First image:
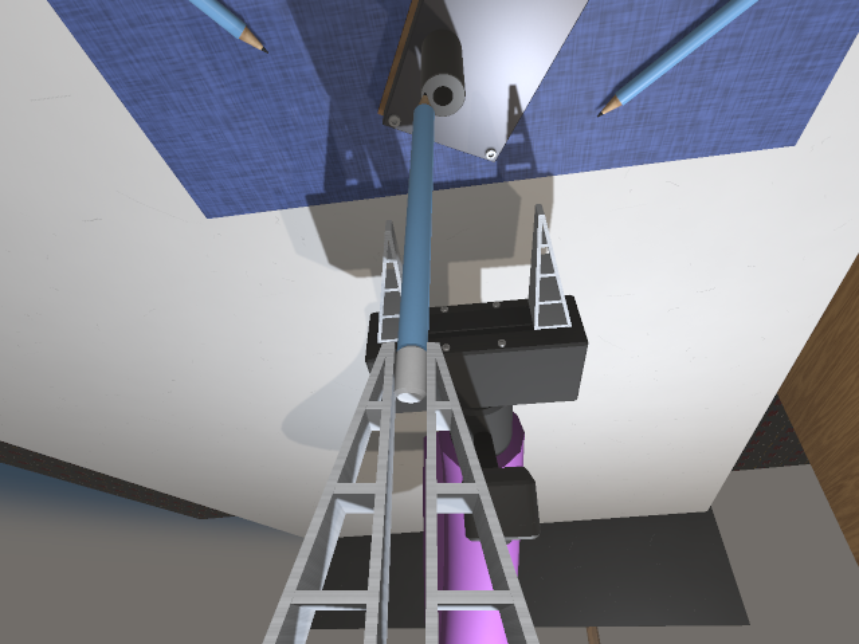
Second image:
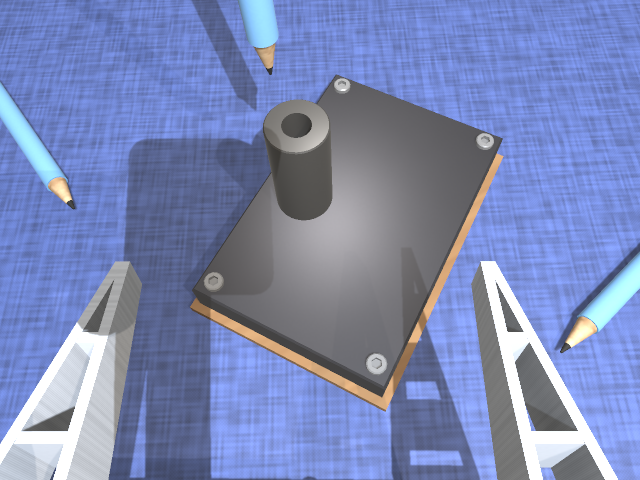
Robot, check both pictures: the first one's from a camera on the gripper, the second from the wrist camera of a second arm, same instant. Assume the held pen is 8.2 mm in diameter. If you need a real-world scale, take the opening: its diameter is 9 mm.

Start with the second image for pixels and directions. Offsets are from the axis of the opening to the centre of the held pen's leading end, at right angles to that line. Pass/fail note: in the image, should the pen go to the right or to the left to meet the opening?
To the right

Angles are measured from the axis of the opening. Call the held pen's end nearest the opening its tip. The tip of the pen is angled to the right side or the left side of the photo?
It is angled to the right side.

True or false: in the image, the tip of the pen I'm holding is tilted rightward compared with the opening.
True

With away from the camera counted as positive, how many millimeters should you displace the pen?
-9.6 mm

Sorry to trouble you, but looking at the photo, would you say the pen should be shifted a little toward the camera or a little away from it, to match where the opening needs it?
toward
